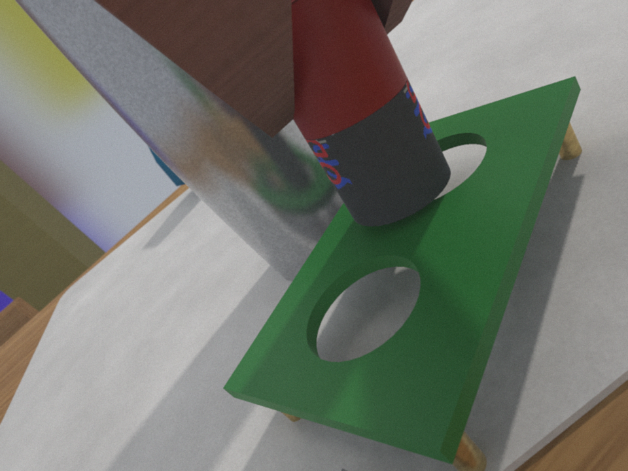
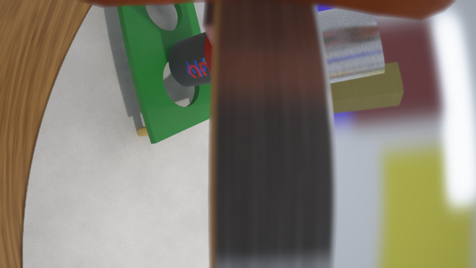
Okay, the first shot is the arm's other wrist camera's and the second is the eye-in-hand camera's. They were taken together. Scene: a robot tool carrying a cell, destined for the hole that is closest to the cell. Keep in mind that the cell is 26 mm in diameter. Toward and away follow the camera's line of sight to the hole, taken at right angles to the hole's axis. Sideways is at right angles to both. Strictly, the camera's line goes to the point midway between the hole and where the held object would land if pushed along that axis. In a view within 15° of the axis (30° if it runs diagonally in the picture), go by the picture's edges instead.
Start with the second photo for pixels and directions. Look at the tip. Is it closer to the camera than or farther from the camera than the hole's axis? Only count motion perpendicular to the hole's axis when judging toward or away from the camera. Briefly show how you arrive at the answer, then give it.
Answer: The second photo: tip at (186, 63), hole at (182, 81)
The first photo: tip at (400, 193), hole at (433, 168)
Let g be the gap along the axis, d the offset away from the second photo's camera, and s the offset downward in the second photo
s ≈ -8.6 mm
In the second photo it looks 4.9 mm out along the axis: 0.73 g + 0.68 d + 0.03 s = 4.9
In the first photo it looks -9.7 mm across the axis (right is positive): -0.86 d + 0.51 s = -9.7
Solving: g = 1.3 mm, d = 6.2 mm
Final answer: Farther
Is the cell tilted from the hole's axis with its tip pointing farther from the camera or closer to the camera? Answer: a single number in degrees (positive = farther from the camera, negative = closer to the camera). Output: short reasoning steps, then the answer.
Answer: If it were straight, the cell would be seen about 49° from end-on
It's seen about 46° from end-on
Its back end leans 49 - 46 = 3° closer to the camera, so its tip points farther from the camera
Final answer: 3
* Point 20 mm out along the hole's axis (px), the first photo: (392, 103)
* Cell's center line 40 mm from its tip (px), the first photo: (318, 42)
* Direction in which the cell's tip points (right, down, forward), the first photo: [0.50, 0.76, 0.42]
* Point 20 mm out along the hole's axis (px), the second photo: (211, 72)
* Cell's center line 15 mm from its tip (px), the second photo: (207, 58)
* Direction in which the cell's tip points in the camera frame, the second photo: [-0.83, -0.01, 0.55]
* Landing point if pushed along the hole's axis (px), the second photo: (184, 64)
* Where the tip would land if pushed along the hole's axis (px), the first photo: (402, 197)
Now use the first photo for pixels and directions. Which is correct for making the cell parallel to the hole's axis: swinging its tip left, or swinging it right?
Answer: Right
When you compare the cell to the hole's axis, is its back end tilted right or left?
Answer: Right
